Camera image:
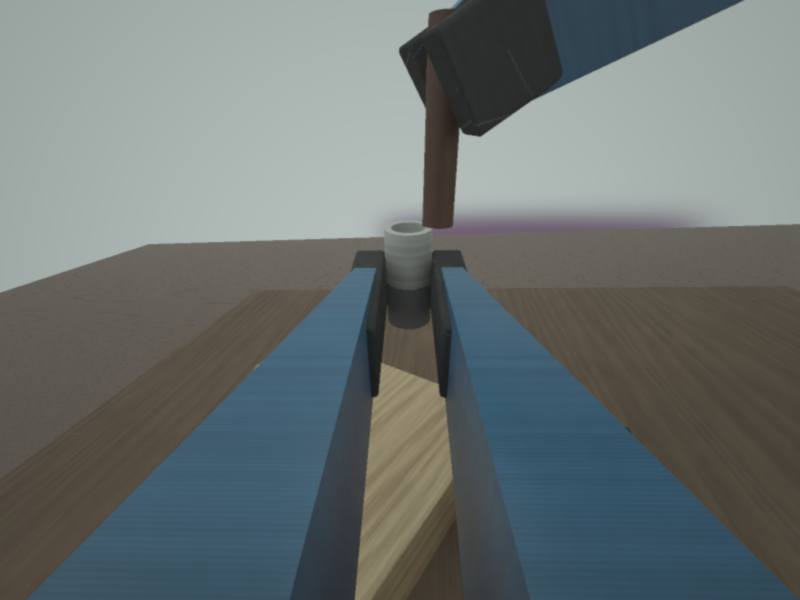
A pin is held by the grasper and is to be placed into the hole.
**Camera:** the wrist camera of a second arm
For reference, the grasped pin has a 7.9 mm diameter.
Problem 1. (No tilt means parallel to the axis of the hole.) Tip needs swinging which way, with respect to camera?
Away from the camera.
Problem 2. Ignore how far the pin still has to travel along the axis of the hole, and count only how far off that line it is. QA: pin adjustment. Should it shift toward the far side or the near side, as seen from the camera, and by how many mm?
Far side, 12 mm
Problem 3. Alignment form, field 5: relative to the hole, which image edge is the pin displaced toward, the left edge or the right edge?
Right edge
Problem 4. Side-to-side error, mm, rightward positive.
8 mm
